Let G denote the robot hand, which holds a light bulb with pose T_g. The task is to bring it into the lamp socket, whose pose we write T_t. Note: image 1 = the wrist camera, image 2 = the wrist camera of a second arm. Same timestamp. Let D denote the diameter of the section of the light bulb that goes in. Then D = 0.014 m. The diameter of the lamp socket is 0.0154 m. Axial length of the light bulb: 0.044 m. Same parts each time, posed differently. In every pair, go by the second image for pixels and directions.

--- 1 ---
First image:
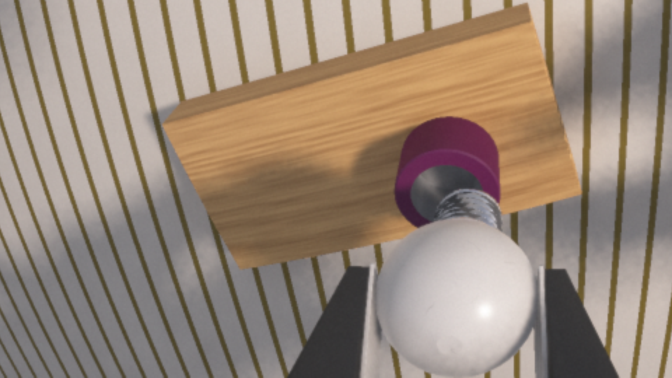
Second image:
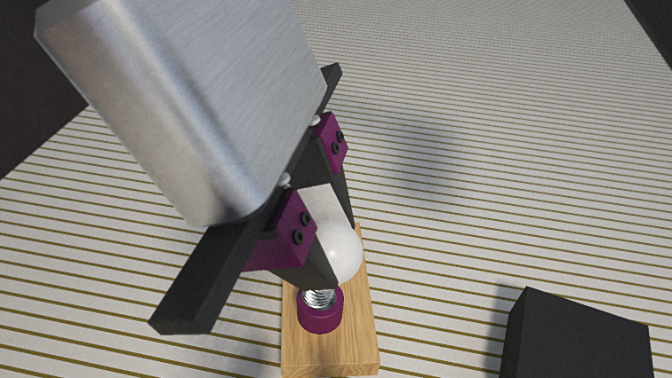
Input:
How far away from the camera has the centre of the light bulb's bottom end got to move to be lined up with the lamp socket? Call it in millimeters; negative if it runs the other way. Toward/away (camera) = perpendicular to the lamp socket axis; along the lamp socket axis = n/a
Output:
4.5
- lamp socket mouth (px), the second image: [320, 297]
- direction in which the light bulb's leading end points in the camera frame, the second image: [-0.21, 0.68, 0.71]
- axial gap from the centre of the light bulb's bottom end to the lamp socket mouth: 6.8 mm

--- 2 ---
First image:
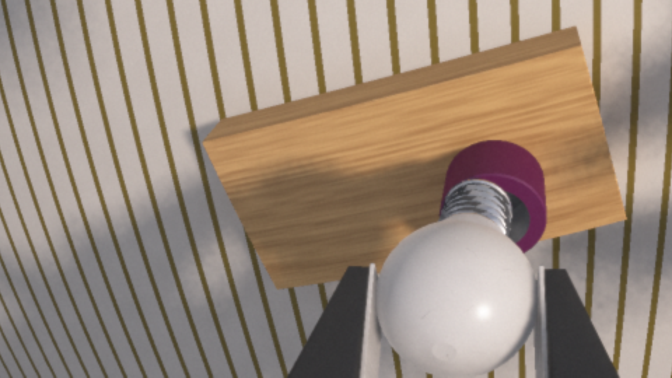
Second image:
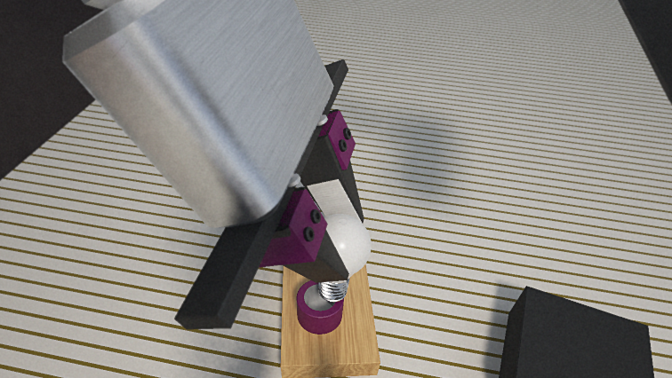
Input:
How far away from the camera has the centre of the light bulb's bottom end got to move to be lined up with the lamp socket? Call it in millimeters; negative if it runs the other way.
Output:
-1.7
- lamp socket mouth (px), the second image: [320, 297]
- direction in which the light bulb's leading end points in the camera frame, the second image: [-0.10, 0.72, 0.69]
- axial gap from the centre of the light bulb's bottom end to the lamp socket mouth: 3.0 mm

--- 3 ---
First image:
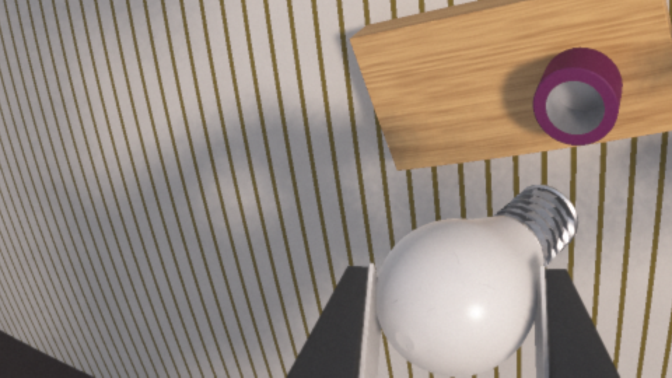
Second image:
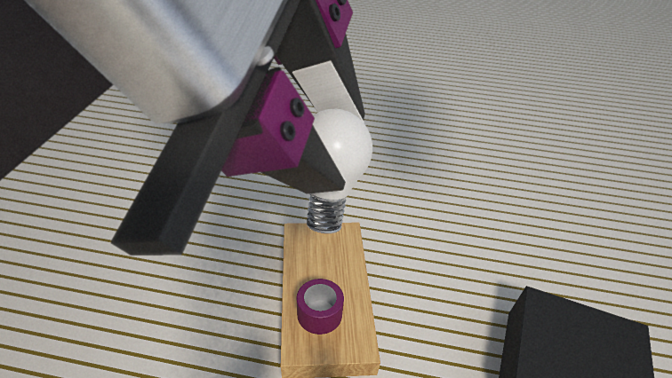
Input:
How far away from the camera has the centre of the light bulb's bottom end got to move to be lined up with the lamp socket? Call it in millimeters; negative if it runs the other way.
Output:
2.0
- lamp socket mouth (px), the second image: [320, 297]
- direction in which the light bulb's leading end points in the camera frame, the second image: [-0.13, 0.88, 0.46]
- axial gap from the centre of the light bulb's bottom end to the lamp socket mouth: 49.8 mm

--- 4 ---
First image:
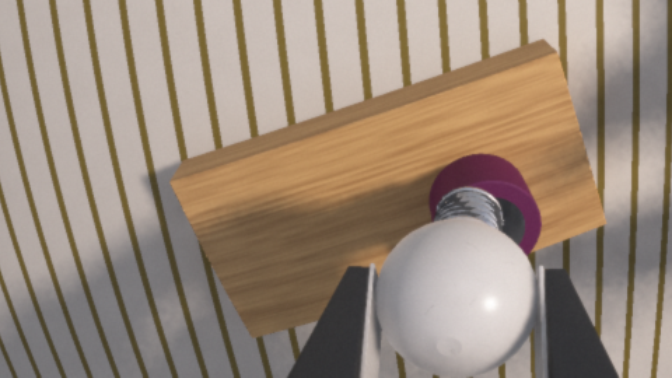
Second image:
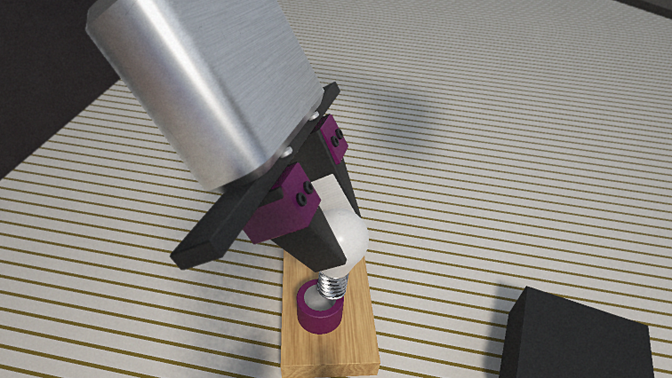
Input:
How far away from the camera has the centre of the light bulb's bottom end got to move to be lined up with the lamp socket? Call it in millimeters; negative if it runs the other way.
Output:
-3.2
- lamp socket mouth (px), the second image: [320, 297]
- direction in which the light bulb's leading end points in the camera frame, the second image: [-0.09, 0.81, 0.58]
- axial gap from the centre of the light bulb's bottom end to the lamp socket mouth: 1.4 mm

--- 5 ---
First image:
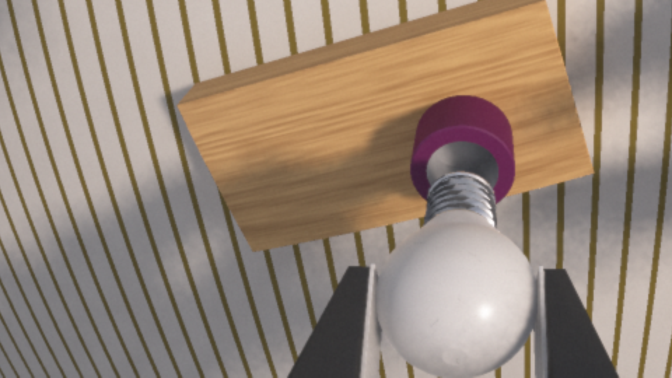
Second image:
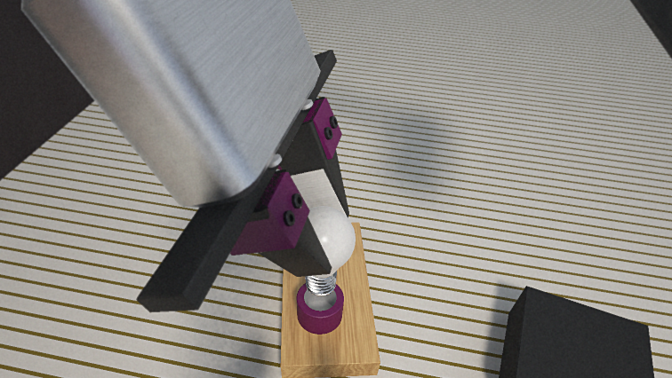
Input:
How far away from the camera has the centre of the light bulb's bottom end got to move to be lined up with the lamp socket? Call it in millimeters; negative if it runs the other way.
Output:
0.0
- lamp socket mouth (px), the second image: [320, 297]
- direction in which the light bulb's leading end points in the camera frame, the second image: [-0.04, 0.68, 0.73]
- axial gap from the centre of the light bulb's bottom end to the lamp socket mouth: 10.0 mm

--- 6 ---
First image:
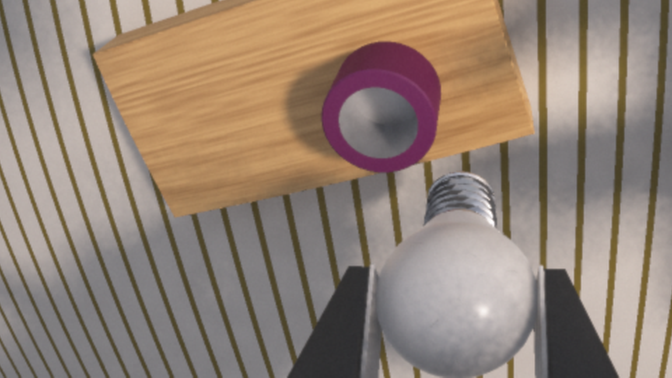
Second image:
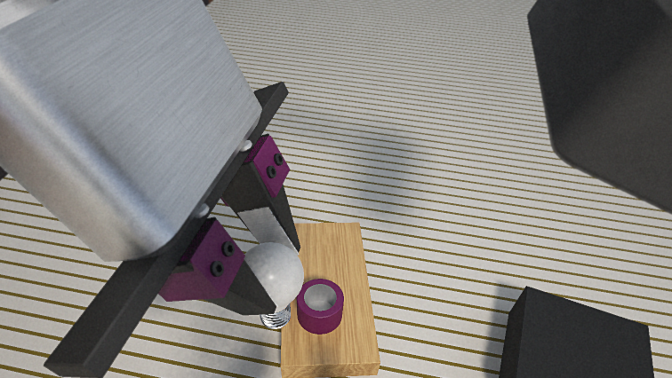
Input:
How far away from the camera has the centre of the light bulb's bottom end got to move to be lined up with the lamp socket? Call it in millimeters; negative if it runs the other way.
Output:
9.7
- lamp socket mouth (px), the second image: [320, 297]
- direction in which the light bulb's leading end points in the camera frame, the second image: [-0.03, 0.68, 0.73]
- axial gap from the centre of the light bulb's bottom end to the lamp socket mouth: 0.2 mm
